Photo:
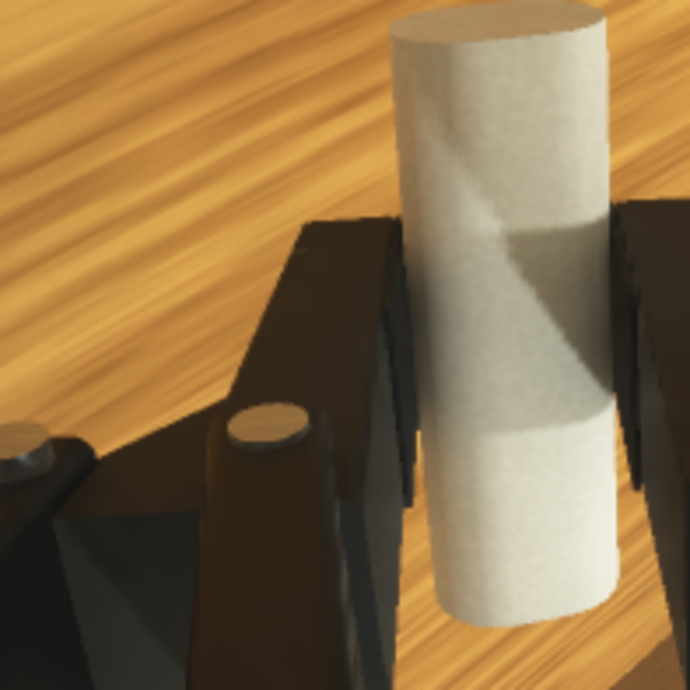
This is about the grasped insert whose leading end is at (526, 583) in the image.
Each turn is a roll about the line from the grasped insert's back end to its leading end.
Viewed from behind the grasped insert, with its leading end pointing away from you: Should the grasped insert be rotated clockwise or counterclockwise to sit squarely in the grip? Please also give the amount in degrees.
Clockwise, 13 deg
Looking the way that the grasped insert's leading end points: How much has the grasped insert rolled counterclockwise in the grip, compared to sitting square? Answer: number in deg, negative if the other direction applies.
13
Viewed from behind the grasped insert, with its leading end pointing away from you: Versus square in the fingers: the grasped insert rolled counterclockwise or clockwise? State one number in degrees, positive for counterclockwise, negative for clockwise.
13
